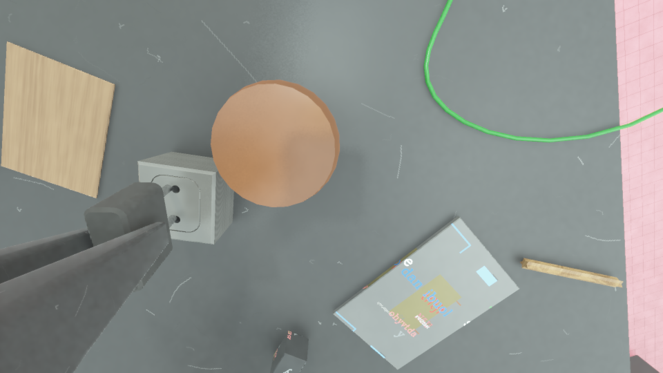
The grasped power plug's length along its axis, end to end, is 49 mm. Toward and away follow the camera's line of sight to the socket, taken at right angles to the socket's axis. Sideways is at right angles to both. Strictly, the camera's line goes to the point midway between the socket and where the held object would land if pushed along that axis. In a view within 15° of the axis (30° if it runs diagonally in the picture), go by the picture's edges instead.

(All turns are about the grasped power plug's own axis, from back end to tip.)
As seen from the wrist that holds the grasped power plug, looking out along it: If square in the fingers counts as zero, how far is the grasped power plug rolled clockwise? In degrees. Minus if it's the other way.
4
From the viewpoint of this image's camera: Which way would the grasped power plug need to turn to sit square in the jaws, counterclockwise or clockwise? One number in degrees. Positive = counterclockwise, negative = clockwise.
4
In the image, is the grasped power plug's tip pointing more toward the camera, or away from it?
away
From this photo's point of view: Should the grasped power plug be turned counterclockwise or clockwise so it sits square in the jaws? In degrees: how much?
4 deg counterclockwise
